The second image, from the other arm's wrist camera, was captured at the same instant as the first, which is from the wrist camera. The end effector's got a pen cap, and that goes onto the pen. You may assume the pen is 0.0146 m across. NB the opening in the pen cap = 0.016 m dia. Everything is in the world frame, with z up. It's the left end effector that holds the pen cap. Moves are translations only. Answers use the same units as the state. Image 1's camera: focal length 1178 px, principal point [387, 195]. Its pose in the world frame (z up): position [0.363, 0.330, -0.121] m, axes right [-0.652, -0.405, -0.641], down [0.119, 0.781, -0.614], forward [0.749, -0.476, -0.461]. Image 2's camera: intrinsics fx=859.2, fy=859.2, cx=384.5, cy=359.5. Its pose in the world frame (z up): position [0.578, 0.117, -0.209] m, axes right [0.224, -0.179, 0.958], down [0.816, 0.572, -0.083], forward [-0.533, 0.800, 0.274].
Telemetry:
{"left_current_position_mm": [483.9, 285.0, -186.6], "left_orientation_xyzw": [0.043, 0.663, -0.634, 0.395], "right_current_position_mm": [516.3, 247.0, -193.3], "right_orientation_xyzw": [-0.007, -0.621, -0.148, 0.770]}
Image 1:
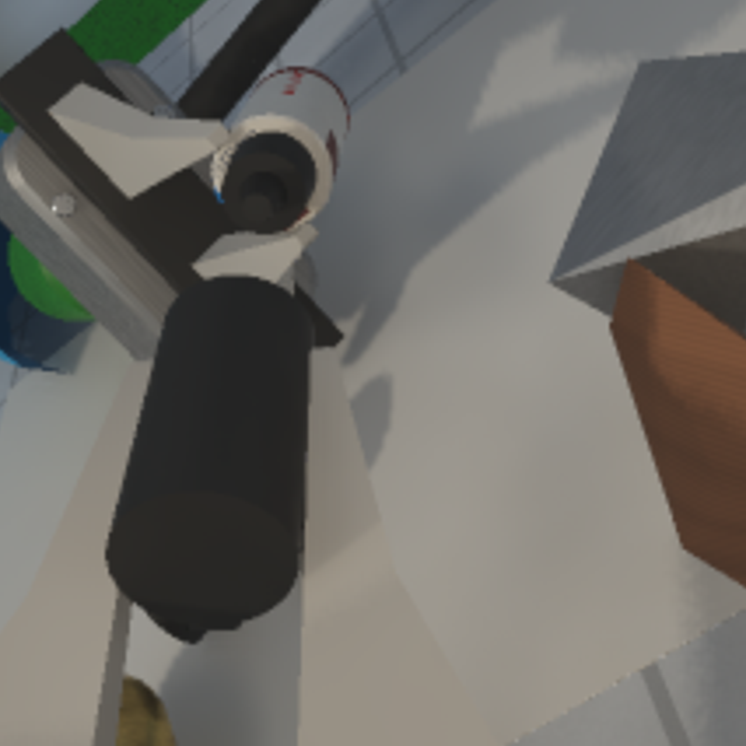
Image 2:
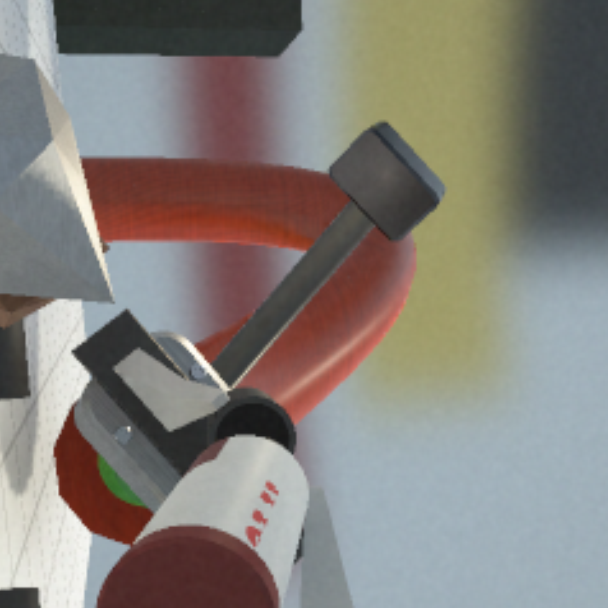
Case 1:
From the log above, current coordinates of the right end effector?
[516.3, 247.0, -193.3]
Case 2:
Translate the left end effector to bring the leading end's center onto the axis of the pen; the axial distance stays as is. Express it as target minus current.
[-1.5, -4.2, 6.5]
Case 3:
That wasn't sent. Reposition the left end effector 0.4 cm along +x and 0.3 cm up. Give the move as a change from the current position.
[4.0, 0.0, 3.0]
